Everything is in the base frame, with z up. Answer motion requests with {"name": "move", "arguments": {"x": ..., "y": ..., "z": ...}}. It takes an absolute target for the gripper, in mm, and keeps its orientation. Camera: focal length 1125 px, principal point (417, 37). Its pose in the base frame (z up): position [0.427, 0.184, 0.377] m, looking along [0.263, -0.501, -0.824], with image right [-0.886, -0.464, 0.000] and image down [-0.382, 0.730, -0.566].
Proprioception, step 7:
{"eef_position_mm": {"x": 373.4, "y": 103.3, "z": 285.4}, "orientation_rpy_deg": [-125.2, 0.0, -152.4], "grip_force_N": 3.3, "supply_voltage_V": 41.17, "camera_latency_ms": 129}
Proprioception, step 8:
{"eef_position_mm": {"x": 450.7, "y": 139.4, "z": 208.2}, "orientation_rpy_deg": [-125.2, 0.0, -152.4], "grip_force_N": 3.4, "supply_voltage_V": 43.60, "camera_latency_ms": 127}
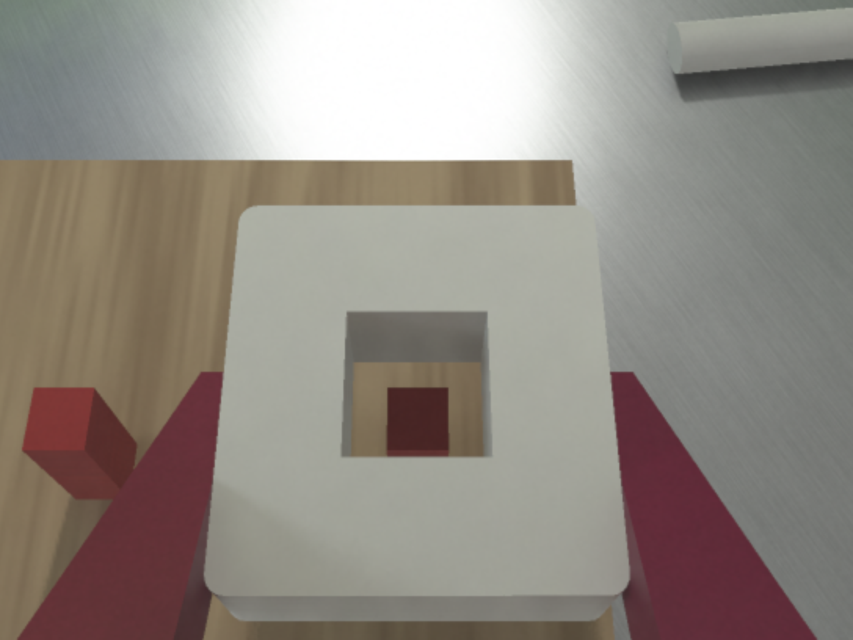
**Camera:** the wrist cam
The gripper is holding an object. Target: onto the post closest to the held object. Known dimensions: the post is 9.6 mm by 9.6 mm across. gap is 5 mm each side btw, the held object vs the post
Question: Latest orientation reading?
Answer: [-125.2, 0.0, -152.4]
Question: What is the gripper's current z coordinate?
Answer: 208.2 mm
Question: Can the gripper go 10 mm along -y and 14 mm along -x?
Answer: {"name": "move", "arguments": {"x": 436.7, "y": 129.4, "z": 208.2}}
